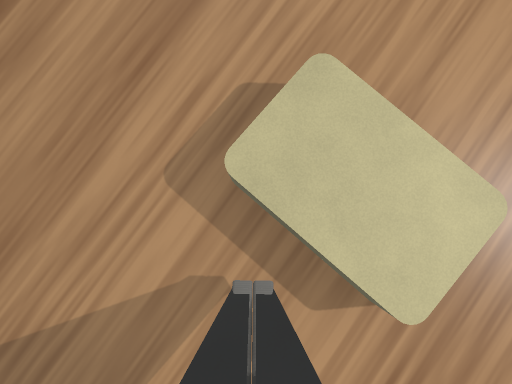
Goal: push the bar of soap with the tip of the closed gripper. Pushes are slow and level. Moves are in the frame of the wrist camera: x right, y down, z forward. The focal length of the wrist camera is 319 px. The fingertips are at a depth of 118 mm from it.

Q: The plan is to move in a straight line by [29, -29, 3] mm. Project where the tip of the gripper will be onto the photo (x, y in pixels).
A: [329, 209]

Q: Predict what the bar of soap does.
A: It slides along with almost no turn.

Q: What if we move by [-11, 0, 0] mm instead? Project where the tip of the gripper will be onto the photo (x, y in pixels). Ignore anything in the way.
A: [222, 287]

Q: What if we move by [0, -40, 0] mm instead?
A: [252, 179]

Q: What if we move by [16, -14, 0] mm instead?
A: [295, 251]
